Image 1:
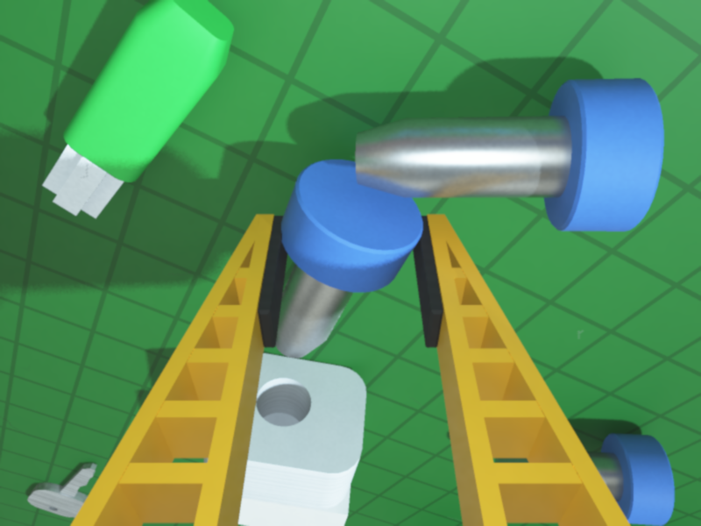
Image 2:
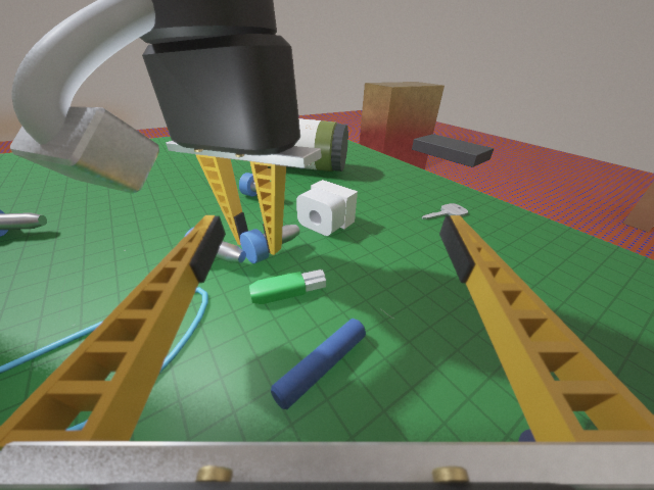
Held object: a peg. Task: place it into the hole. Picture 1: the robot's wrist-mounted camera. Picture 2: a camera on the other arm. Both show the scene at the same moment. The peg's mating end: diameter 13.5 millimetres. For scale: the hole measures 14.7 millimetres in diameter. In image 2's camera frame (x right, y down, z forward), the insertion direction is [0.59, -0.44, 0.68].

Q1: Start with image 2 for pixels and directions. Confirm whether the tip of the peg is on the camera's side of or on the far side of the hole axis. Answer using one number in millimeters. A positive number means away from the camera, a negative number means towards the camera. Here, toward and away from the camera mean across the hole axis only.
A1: 1
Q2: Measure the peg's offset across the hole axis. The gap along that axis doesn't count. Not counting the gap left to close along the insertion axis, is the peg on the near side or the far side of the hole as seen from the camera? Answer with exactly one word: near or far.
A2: far
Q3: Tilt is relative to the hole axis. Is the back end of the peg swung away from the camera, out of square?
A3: Yes
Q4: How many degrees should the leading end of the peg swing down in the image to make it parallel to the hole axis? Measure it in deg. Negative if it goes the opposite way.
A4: -8
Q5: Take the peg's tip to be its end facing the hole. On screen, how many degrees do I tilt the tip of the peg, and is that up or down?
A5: 8°, up
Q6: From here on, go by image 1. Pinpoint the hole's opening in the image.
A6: (283, 401)
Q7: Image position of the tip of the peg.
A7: (292, 342)
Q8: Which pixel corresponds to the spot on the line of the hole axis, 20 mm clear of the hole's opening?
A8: (290, 356)
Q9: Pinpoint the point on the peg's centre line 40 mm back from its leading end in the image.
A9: (351, 222)
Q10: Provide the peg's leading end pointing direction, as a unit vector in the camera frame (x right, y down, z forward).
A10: [-0.35, 0.66, 0.67]
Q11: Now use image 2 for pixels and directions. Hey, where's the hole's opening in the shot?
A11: (315, 217)
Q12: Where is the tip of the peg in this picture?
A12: (296, 229)
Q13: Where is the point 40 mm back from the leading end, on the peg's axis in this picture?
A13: (254, 246)
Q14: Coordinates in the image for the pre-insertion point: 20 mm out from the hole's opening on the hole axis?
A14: (300, 226)
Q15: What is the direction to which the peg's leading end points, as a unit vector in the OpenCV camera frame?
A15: [0.74, -0.35, 0.58]
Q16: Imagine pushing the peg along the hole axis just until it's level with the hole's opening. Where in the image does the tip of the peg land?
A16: (315, 218)
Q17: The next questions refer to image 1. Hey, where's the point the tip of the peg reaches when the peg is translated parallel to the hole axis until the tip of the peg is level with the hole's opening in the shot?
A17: (284, 398)
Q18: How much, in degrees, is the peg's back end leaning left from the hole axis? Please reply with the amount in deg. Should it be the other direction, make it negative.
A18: -11
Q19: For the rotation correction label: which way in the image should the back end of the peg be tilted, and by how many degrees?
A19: Left, 11°
